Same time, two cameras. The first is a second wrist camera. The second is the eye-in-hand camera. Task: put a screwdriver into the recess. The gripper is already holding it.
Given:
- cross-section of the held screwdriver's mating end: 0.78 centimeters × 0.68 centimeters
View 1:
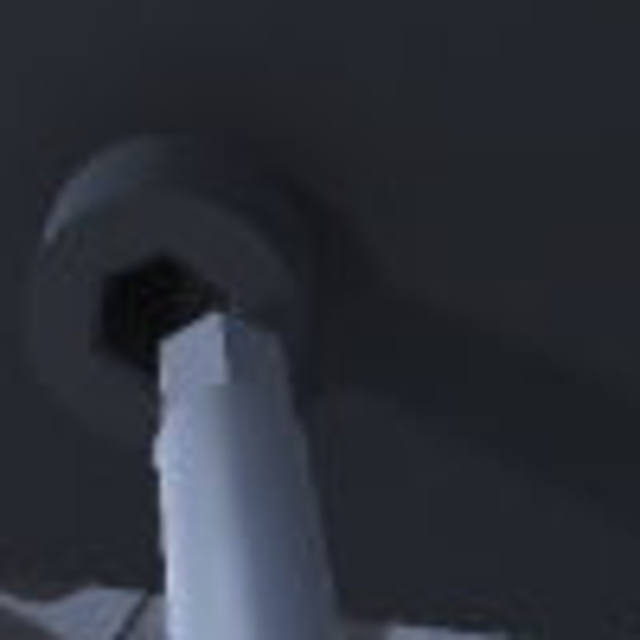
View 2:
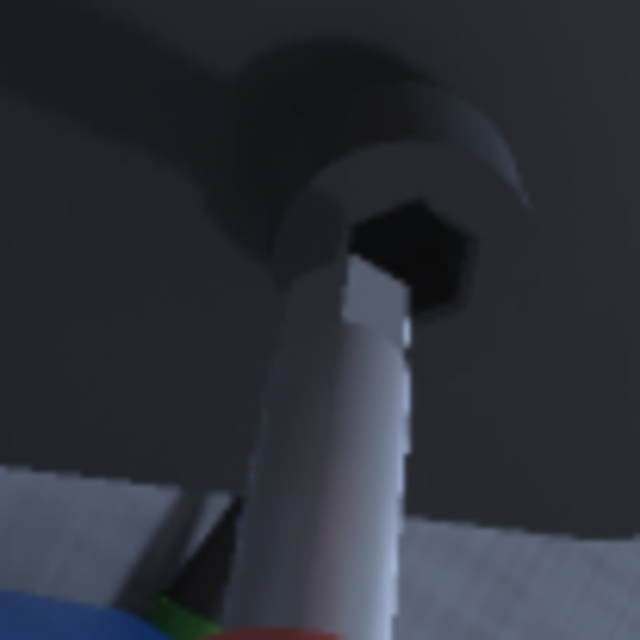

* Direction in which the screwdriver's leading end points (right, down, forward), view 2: [0.13, -0.39, 0.91]
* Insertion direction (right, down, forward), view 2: [0.00, -0.41, 0.91]
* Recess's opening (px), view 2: x=405, y=266
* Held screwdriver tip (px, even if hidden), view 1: x=220, y=369
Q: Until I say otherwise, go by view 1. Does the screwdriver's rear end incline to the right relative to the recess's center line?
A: Yes
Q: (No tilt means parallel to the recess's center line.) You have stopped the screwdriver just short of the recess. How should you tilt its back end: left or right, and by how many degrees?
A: Left, 8°
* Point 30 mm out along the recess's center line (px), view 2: x=462, y=509
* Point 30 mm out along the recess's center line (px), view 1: x=102, y=565
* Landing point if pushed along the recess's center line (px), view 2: x=340, y=266
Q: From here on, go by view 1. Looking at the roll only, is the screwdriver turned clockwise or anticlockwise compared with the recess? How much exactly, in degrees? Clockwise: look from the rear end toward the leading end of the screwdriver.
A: 8° anticlockwise
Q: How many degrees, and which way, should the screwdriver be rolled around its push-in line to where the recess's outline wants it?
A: 8° clockwise.
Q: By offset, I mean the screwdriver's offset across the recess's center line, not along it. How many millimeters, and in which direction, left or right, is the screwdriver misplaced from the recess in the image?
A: 4 mm, right
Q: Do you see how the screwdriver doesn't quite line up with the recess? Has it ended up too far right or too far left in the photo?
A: It's ended up too far right.
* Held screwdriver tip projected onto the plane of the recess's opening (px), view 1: x=229, y=323
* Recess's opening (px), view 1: x=162, y=323
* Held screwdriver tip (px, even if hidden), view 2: x=349, y=311
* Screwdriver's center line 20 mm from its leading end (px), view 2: x=327, y=468
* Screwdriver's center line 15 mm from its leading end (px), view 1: x=236, y=491
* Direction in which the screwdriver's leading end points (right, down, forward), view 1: [-0.13, -0.43, 0.90]
